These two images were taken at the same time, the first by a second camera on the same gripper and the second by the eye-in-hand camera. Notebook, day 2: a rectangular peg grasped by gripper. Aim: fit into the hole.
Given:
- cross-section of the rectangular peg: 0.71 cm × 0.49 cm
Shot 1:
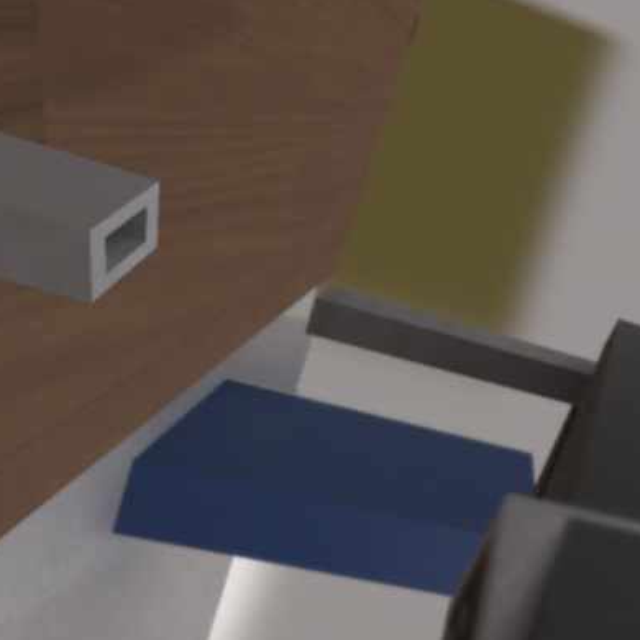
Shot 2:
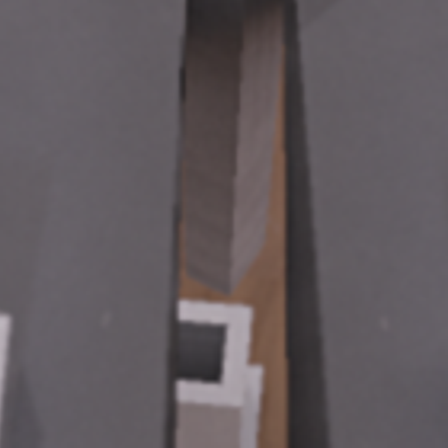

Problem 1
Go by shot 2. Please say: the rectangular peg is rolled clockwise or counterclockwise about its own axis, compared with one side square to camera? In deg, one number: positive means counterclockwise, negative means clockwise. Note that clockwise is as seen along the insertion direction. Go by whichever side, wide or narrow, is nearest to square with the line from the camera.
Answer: -27

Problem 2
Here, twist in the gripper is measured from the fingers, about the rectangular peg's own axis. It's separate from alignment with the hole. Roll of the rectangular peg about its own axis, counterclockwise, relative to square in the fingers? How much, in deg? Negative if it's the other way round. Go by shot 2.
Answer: -29

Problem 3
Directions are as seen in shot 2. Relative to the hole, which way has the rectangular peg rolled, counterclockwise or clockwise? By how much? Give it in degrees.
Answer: Clockwise, 24°

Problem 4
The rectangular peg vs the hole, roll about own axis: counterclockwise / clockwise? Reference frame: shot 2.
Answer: Clockwise

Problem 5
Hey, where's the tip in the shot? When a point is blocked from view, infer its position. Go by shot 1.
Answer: [318, 308]

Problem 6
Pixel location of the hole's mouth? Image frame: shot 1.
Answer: [126, 239]

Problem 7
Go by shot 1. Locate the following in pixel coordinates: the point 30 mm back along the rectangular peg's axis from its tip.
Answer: [533, 368]

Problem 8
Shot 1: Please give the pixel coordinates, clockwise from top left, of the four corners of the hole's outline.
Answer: [105, 237], [146, 205], [146, 241], [105, 275]

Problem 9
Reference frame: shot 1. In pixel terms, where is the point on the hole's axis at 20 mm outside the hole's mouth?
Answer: [296, 287]

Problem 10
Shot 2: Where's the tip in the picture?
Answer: [225, 259]

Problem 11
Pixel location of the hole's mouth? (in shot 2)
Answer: [200, 351]

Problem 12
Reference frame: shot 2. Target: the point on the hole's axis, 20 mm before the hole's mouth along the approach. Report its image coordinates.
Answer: [201, 271]

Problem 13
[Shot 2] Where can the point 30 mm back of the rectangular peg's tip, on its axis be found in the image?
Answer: [232, 82]

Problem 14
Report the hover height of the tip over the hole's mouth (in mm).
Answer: 23.2 mm

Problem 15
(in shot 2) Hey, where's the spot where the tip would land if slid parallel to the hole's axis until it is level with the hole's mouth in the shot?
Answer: [221, 354]

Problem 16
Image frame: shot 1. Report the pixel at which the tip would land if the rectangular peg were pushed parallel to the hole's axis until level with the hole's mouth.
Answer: [126, 254]
